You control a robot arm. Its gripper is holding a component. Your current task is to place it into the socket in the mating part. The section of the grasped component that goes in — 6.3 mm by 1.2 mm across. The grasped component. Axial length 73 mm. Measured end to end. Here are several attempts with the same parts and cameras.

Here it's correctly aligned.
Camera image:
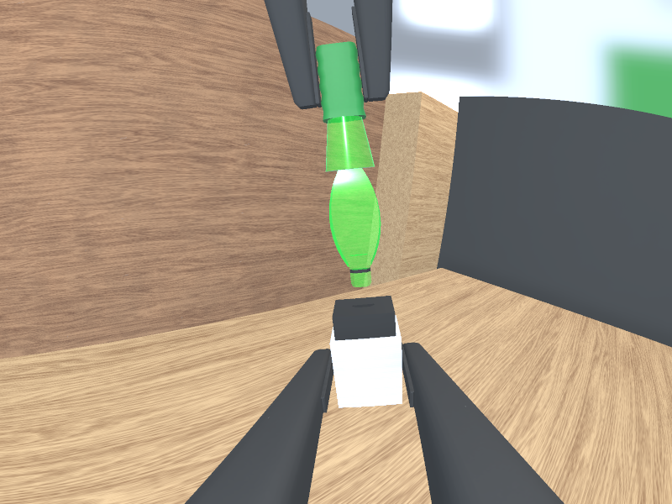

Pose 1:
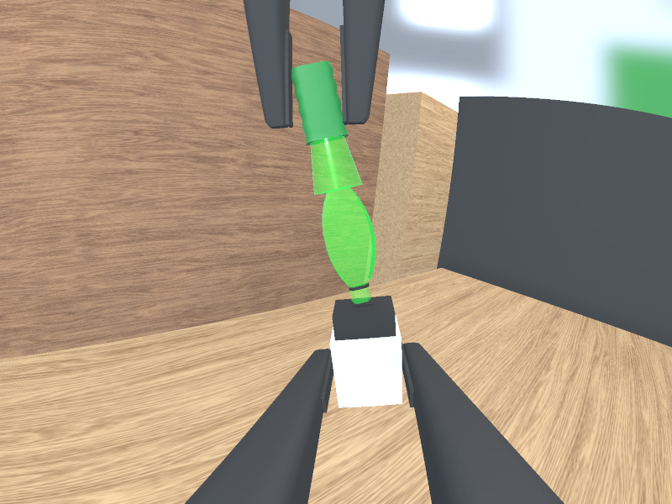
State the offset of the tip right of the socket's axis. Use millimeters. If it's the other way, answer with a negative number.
-0.2
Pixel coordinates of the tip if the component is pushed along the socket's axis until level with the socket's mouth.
(362, 305)
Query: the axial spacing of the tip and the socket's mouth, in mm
1.3 mm

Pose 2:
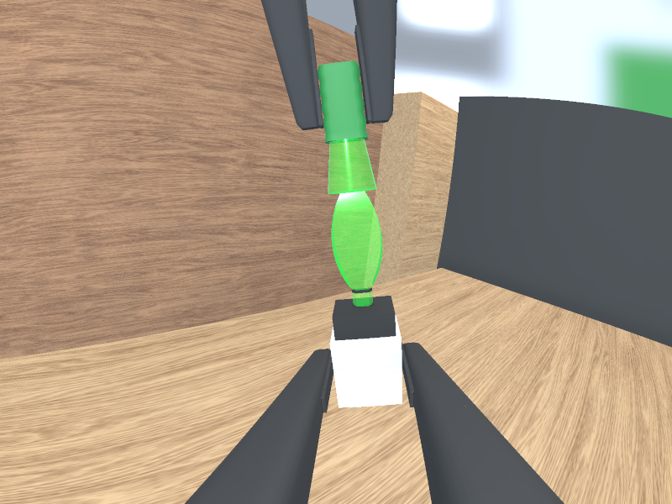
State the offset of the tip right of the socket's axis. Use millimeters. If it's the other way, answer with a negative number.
0.0
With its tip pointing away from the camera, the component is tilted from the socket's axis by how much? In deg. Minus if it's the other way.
0
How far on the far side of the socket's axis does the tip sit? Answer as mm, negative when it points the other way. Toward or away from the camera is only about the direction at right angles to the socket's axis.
-0.3
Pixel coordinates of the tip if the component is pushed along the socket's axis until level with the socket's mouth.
(363, 306)
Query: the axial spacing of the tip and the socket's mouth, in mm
0.2 mm

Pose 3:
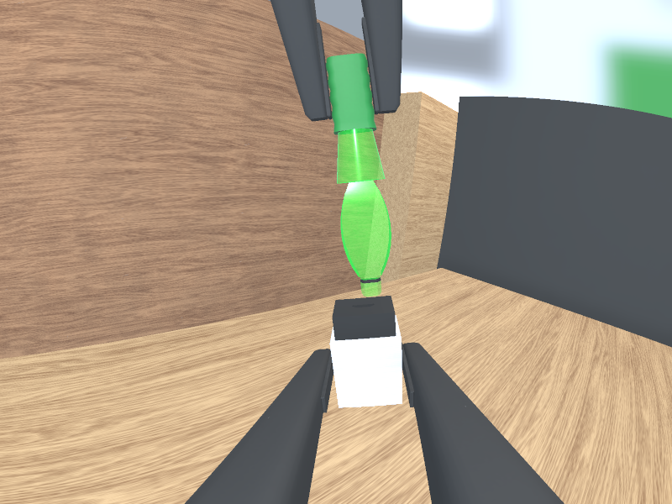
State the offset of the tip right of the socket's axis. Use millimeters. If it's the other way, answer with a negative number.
+2.9
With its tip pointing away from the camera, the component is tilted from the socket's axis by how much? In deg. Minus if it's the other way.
0
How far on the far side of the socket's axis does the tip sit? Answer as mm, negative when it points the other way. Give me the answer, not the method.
+0.9
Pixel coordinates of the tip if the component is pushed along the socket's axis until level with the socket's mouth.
(372, 303)
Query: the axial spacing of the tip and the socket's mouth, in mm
2.8 mm

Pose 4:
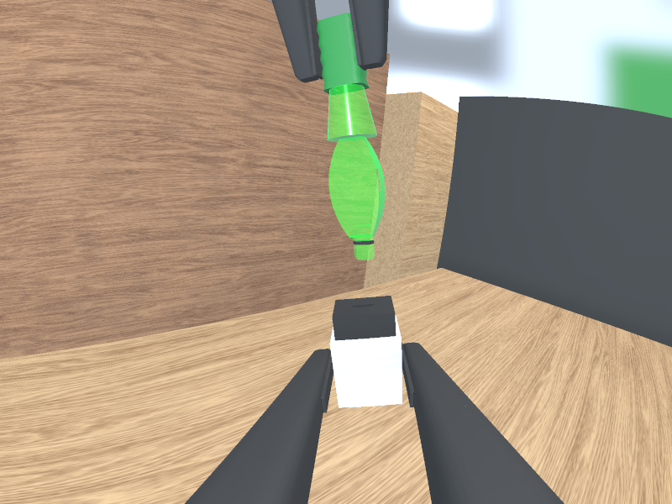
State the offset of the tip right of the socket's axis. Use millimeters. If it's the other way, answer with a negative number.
+1.5
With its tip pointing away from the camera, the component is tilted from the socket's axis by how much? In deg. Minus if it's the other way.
0
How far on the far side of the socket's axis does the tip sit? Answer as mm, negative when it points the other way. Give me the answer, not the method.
-1.0
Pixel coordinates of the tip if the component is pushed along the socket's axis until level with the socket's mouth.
(368, 306)
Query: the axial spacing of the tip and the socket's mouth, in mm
15.3 mm

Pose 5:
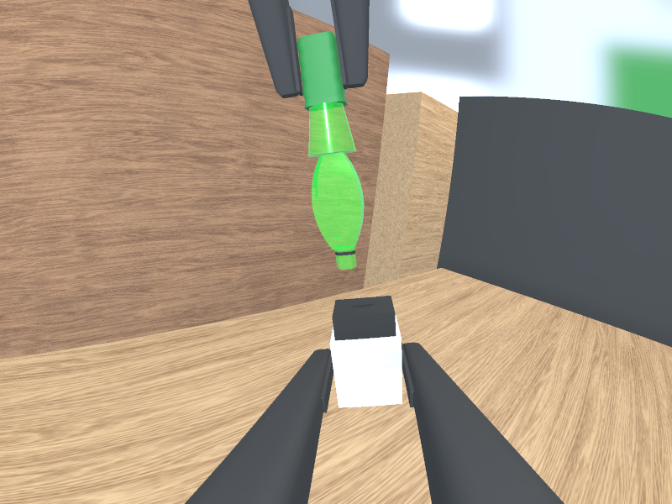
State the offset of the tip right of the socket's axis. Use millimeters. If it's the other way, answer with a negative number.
-4.0
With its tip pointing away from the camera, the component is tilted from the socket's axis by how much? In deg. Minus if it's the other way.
+1
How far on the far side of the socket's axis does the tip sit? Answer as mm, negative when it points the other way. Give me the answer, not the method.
+3.2
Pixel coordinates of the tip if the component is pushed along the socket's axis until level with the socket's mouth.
(350, 303)
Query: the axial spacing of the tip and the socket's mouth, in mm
11.6 mm

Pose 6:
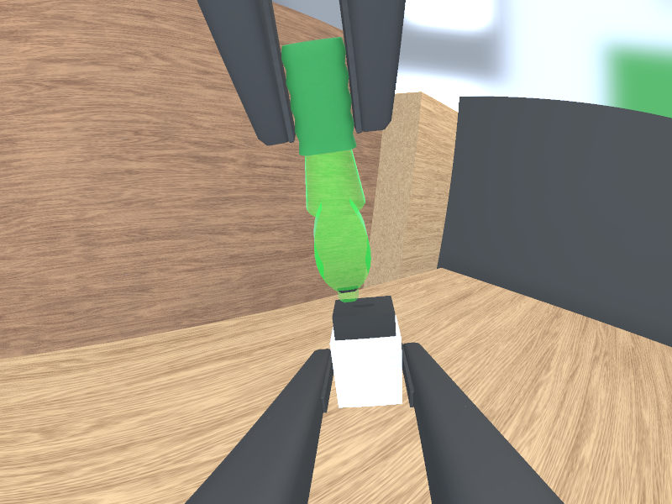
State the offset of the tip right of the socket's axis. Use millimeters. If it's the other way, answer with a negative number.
-4.1
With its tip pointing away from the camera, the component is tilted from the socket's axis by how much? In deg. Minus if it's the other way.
+27
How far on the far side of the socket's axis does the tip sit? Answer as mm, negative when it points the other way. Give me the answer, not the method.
-0.5
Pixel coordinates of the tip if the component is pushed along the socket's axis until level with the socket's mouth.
(350, 307)
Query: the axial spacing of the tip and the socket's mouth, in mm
2.4 mm

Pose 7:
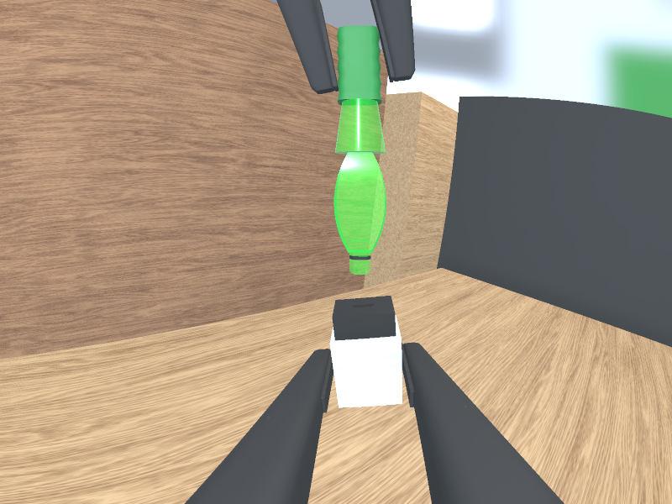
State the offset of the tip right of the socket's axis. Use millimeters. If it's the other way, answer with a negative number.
-0.2
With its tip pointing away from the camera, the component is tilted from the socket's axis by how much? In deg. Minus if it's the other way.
+1
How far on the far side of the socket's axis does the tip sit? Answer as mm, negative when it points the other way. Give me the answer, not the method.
-1.4
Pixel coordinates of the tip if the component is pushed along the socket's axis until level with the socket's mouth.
(362, 307)
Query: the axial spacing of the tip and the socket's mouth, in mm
11.0 mm
